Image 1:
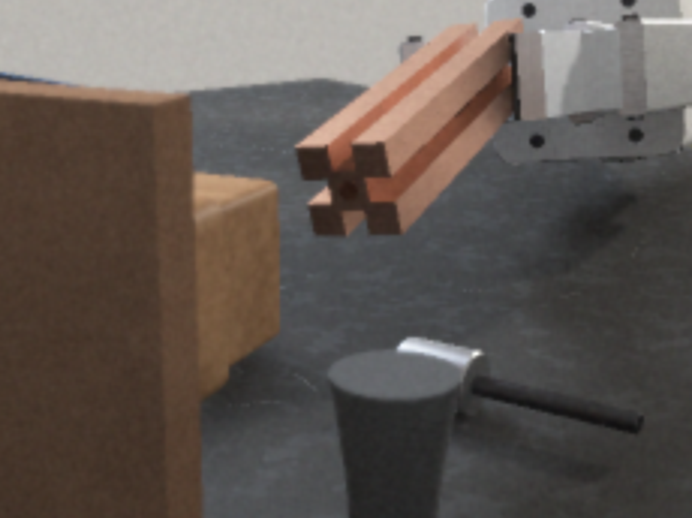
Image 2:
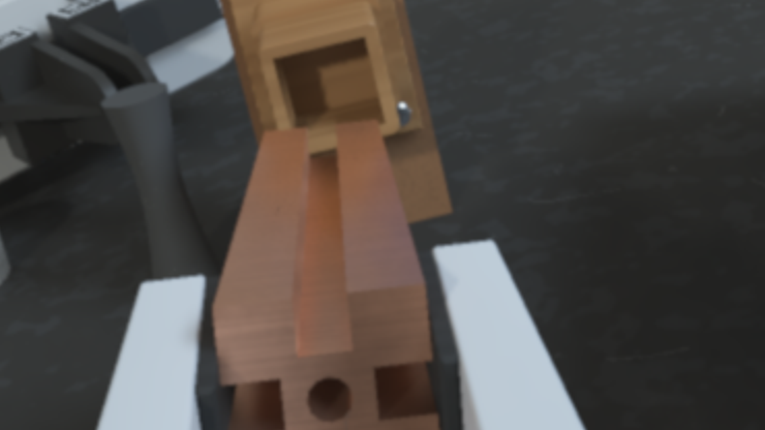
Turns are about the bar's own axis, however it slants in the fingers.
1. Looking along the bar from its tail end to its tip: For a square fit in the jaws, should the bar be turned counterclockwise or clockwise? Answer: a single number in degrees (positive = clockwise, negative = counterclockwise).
0
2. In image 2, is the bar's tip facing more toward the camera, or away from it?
Away
